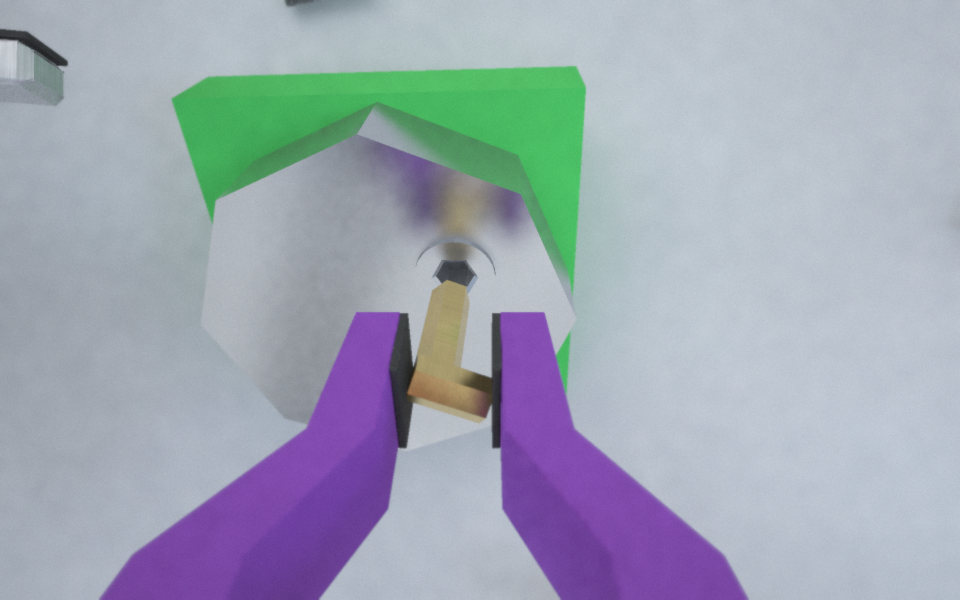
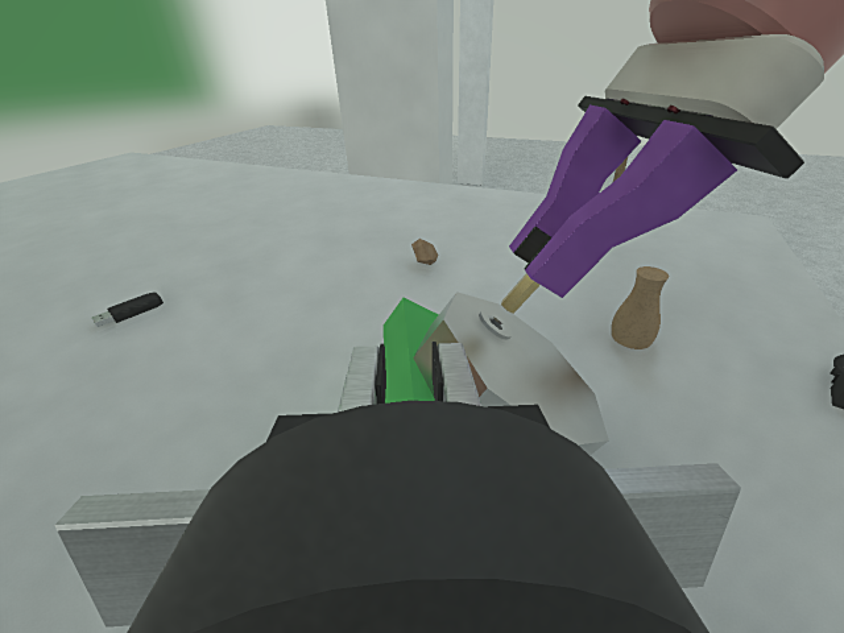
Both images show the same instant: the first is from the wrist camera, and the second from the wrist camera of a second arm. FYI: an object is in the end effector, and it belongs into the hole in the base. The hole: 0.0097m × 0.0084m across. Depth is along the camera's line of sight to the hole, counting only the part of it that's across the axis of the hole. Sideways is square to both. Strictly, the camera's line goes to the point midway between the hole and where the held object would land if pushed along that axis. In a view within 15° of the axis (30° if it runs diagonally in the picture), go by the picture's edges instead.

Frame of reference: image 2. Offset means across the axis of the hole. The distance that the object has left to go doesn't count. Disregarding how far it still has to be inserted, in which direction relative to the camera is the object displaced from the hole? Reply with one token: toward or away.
toward
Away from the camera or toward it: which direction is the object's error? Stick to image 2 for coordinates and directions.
Toward the camera.
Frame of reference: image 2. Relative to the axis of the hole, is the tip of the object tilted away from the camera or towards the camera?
Away
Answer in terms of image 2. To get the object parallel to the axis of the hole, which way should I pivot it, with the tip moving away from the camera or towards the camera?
Towards
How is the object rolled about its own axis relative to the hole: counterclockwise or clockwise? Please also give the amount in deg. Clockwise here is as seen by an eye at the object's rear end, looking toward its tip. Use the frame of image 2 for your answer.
Clockwise, 23 deg
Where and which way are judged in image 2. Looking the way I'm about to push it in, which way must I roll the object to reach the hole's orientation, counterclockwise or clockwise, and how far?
Counterclockwise, 23°.
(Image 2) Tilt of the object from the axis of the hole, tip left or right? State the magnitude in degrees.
Left, 1 deg
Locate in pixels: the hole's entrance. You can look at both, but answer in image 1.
(454, 277)
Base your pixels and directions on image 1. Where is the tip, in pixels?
(451, 295)
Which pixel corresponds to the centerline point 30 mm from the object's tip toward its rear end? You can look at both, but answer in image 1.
(435, 381)
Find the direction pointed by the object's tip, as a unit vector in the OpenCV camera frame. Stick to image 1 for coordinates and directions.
[0.06, -0.57, 0.82]
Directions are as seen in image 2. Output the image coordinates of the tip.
(507, 307)
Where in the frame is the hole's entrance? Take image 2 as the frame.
(496, 322)
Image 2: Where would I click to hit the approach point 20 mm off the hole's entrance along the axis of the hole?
(521, 294)
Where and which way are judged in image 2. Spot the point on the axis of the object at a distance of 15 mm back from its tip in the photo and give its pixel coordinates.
(526, 286)
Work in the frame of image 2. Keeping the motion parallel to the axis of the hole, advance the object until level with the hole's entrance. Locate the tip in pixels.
(494, 321)
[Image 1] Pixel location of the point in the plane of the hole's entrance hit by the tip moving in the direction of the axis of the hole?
(454, 273)
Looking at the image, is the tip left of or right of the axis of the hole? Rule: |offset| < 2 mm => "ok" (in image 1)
ok
